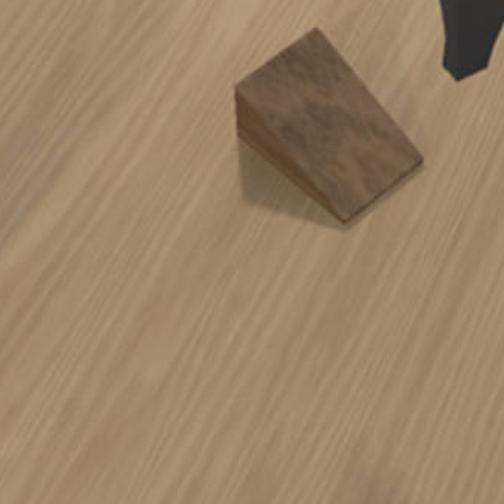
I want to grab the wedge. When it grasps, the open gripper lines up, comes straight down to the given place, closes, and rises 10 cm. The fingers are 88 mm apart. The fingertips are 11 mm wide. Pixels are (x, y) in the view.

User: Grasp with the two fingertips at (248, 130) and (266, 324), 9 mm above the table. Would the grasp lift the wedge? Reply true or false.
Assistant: false
